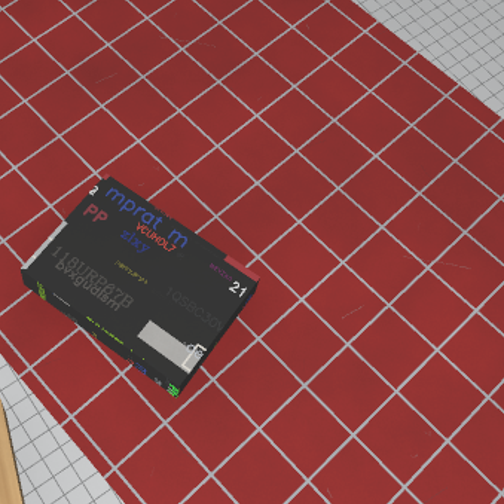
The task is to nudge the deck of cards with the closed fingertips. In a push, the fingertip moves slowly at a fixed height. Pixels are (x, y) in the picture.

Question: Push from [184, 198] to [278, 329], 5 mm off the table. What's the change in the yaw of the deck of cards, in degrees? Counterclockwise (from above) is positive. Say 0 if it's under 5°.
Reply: -16
